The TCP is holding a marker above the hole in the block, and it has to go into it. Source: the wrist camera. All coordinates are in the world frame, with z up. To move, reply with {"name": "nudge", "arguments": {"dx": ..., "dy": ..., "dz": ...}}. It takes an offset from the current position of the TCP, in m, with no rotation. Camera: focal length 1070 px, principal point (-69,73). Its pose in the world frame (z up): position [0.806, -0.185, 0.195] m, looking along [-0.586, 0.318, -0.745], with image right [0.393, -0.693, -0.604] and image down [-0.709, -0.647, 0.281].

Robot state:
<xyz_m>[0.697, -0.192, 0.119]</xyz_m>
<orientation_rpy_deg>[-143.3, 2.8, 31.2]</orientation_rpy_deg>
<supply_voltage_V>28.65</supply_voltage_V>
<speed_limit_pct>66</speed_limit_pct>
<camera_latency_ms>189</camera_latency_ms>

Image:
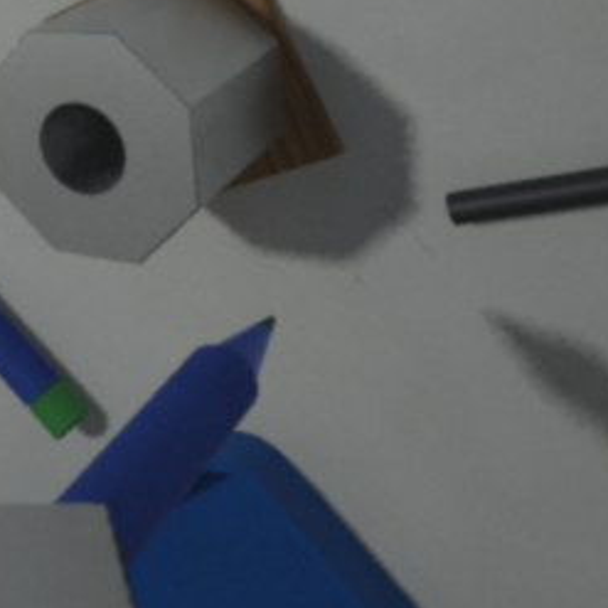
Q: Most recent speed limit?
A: 66%
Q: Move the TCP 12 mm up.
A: {"name": "nudge", "arguments": {"dx": 0.000, "dy": 0.000, "dz": 0.012}}
